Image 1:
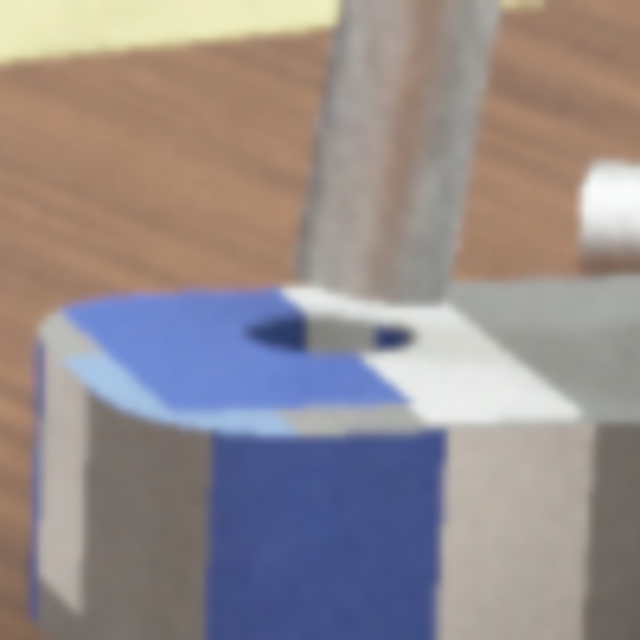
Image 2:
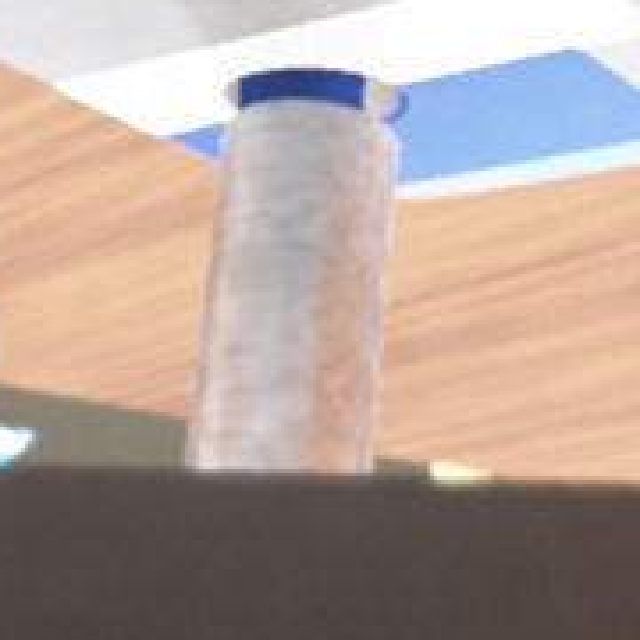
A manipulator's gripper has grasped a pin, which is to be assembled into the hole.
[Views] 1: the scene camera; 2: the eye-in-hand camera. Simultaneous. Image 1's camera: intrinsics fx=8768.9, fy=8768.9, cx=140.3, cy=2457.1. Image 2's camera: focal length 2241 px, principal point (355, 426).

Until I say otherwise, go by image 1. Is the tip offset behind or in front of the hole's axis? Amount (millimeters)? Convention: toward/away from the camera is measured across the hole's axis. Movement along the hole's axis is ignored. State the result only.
0.7 mm in front
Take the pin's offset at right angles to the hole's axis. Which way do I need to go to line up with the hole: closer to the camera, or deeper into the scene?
Deeper into the scene.
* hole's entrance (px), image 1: (330, 333)
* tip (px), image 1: (368, 286)
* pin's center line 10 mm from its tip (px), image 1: (395, 138)
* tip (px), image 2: (311, 141)
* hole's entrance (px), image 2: (312, 101)
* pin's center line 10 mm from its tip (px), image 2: (295, 293)
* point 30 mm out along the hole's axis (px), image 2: (300, 582)
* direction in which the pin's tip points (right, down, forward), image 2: [0.09, -0.94, 0.32]
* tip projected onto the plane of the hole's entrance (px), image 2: (312, 87)
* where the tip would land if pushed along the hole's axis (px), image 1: (366, 337)
